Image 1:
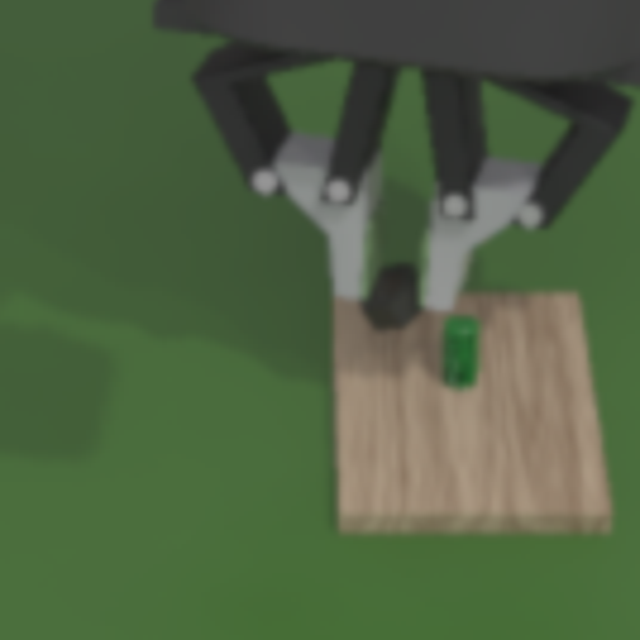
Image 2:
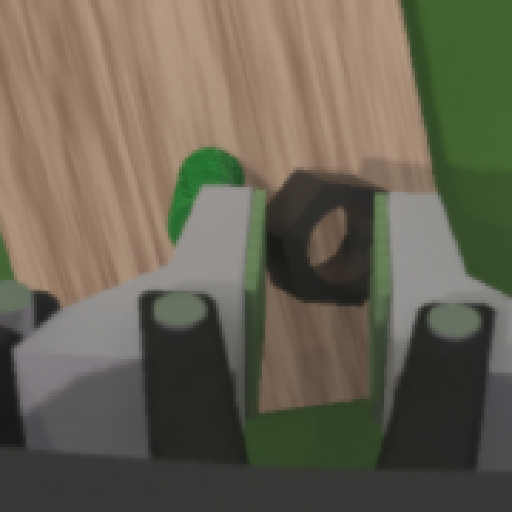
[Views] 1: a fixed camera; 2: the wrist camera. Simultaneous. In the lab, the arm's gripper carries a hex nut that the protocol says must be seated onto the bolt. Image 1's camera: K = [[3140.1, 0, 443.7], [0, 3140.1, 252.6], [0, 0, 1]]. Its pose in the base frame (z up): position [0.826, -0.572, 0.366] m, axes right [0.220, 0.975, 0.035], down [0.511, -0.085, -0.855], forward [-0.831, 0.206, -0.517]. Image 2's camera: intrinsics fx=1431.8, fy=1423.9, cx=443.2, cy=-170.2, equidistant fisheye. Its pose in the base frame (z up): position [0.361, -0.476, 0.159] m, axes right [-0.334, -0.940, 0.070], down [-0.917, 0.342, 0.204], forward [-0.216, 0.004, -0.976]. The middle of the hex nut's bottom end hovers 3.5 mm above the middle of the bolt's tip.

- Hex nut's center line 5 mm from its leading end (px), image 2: [335, 240]

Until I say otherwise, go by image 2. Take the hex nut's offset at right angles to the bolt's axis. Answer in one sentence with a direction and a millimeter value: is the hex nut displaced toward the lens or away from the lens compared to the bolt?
It is displaced 3.7 mm toward the lens.

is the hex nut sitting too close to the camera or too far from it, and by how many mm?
too close to the camera, 3.7 mm
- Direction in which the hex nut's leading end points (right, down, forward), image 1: [0.48, 0.69, 0.54]
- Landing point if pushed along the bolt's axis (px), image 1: [402, 323]
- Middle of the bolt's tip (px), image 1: [462, 323]
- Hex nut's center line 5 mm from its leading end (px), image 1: [390, 291]

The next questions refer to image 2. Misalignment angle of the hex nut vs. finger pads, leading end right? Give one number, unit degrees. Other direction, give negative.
-29

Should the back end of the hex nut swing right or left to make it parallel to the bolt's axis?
Left
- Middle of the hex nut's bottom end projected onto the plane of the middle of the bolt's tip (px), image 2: [312, 214]
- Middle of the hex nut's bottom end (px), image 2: [312, 229]

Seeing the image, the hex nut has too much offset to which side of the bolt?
The right
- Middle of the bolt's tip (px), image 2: [201, 230]
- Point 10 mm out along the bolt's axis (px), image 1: [464, 282]

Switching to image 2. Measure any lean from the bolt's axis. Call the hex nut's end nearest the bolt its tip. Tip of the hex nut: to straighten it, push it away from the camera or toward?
Toward
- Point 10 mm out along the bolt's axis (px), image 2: [193, 275]
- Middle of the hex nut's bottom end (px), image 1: [402, 308]

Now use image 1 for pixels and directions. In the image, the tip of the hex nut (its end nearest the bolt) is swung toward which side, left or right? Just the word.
right

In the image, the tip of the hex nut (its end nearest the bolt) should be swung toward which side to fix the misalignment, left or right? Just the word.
left
